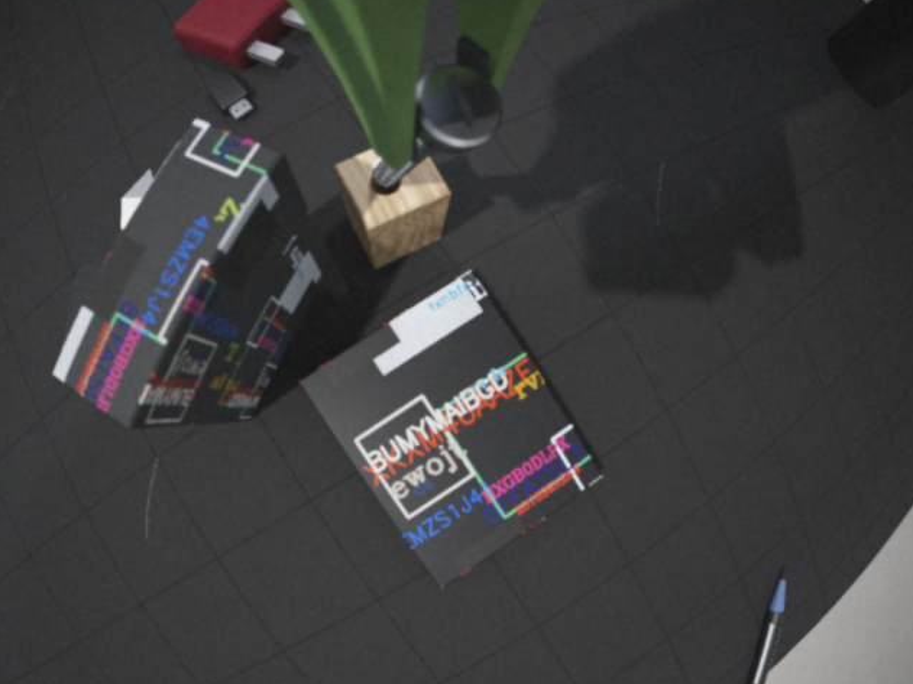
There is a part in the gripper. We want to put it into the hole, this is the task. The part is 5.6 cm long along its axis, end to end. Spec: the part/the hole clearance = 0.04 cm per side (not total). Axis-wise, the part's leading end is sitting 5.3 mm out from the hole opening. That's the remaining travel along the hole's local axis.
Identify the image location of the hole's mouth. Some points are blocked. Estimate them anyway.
[385, 181]
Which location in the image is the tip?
[386, 172]
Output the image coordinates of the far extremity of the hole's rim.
[385, 168]
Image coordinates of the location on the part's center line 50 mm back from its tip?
[448, 113]
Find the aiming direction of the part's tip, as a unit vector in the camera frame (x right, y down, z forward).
[-0.31, -0.25, 0.92]
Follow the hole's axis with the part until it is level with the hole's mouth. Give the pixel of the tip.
[386, 181]
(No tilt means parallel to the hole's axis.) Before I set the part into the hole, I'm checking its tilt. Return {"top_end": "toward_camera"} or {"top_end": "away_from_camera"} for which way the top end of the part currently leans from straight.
{"top_end": "toward_camera"}
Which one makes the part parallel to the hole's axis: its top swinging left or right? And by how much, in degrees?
left, 13 degrees
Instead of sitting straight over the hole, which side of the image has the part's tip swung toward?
Left
